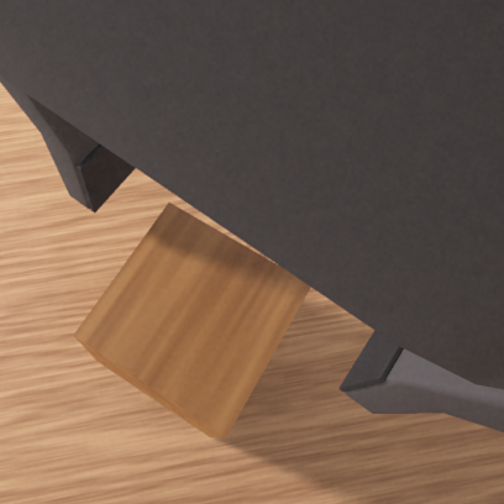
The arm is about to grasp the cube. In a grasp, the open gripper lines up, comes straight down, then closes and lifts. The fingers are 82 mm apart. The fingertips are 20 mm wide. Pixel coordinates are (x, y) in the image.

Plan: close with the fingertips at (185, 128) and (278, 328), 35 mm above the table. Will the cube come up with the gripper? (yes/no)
no
